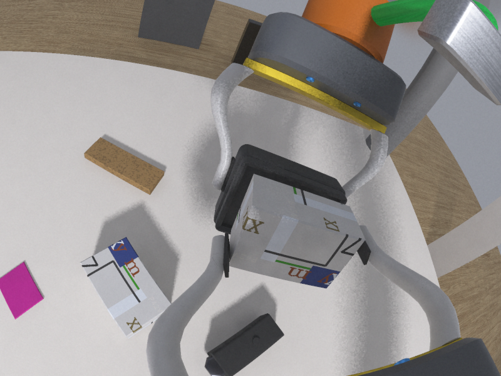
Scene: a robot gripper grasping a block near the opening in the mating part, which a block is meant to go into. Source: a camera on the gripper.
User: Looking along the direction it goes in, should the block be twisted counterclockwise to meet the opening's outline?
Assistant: No.
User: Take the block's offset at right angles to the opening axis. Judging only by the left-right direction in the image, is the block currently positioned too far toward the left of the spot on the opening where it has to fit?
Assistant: No
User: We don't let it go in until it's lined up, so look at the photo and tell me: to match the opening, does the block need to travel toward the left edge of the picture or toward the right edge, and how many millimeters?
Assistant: Toward the left edge, 4 mm
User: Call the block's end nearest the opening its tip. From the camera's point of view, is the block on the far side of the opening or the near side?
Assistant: The near side
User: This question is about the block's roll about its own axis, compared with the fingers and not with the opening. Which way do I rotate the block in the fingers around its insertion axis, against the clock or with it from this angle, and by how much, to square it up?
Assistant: Against the clock, 21°
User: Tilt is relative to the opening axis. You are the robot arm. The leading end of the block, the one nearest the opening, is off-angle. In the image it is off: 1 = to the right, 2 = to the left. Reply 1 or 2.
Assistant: 1
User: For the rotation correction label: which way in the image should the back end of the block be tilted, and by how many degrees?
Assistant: Right, 4°
